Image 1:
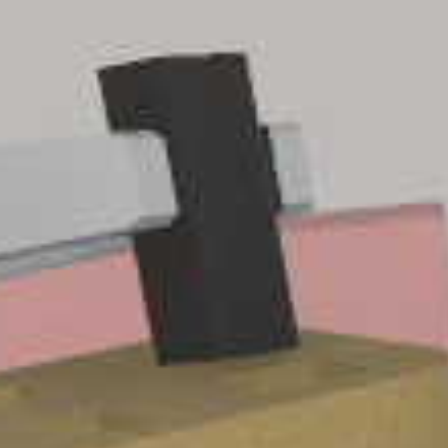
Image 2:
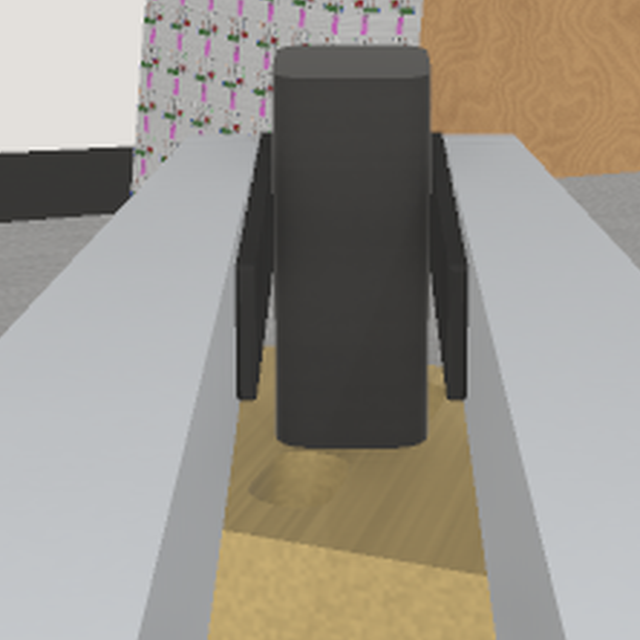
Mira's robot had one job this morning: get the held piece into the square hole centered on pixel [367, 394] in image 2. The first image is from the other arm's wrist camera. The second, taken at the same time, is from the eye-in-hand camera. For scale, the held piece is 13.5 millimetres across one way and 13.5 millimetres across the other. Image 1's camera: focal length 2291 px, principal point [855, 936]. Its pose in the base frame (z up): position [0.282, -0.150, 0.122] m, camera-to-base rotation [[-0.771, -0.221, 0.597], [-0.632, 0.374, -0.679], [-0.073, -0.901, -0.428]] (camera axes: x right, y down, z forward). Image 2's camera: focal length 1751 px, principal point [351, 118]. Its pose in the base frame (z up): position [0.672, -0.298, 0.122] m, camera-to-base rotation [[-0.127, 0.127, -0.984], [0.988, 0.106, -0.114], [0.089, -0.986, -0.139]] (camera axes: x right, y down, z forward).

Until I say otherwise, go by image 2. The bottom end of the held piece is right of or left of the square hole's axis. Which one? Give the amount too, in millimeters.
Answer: Left, 1.3 mm
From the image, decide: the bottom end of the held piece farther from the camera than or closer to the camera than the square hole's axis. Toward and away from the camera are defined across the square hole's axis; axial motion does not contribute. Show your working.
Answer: Image 2: lower end at [351, 416], square hole at [367, 394]
Image 1: lower end at [229, 356], square hole at [291, 375]
Let g be the gap along the axis, d the offset away from image 2's camera, and s the offset to the right in image 2
s ≈ -1.3 mm
In image 2 it looks -2.1 mm out along the axis: 0.96 g + 0.29 d = -2.1
In image 1 it looks -6.8 mm across the axis (right is positive): 0.66 d - 0.75 s = -6.8
Solving: g = 1.4 mm, d = -11.8 mm
Final answer: Closer
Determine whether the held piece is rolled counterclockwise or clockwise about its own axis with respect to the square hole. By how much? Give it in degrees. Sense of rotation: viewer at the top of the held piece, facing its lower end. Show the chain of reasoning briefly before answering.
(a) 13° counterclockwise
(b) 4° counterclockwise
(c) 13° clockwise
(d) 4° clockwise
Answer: Across its lower end, its midline runs from [277, 416] to [425, 416]
Matched to the square hole, that would run from [280, 409] to [424, 423]
So it's rolled about 13° counterclockwise
Final answer: a
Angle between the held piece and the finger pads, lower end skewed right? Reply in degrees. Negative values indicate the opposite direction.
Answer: 0
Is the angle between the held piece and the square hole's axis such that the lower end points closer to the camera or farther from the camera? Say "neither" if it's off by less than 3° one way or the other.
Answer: Farther
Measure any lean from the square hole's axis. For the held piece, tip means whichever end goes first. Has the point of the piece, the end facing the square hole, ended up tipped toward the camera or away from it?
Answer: Away from it
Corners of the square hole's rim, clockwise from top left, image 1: [203, 382], [310, 357], [379, 369], [271, 394]
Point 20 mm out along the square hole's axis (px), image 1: [259, 197]
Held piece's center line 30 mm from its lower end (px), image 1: [177, 90]
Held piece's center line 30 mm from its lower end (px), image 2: [351, 95]
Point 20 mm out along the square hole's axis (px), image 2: [386, 193]
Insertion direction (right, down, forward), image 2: [-0.09, 0.99, 0.14]
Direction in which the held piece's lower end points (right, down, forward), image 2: [0.00, 0.97, 0.24]
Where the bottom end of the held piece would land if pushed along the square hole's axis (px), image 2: [350, 430]
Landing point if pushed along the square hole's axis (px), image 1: [231, 368]
